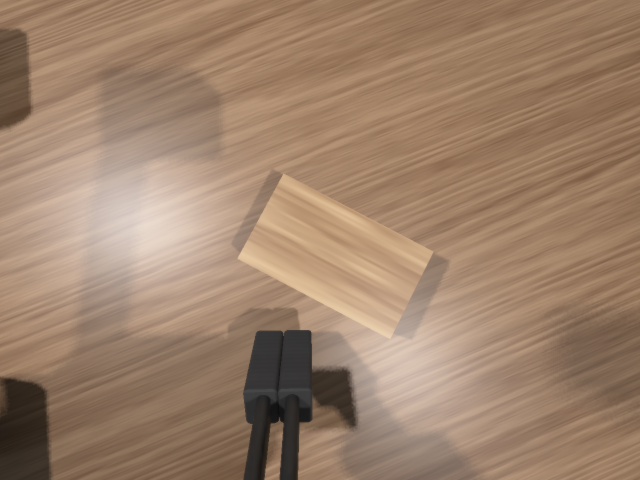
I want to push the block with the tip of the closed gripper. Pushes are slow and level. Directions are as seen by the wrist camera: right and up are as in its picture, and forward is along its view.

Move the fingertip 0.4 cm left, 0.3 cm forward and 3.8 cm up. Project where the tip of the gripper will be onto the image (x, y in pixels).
(273, 236)

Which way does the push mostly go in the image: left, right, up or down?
up

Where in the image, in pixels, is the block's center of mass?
(334, 256)

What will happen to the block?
It slides, and turns clockwise by about 35° (seen from above).
